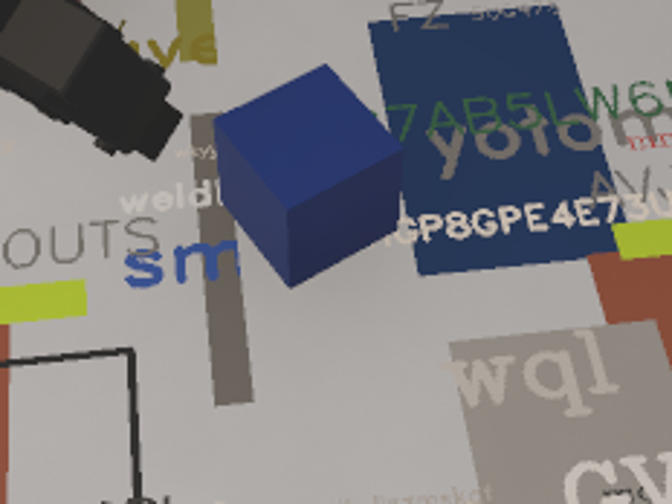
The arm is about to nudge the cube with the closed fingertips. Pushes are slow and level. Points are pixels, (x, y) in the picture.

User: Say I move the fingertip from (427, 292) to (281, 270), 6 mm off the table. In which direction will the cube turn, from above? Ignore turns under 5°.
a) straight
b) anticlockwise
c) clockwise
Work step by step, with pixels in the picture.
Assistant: In the picture, it goes mostly left.
The center of mass is at (308, 176). Projected to the push's height, it's at (308, 202).
The push's line passes below the center of mass.
Pushing left, below the center of mass, turns it clockwise.
Answer: c
